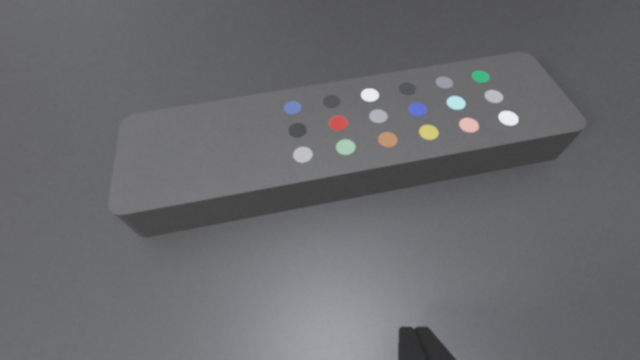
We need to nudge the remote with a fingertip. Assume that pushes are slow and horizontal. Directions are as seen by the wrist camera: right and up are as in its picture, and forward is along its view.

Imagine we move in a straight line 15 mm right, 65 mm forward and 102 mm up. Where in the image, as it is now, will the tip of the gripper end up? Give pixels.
[407, 65]

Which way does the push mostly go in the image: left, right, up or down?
up

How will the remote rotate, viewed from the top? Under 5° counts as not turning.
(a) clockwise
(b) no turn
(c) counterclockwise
c
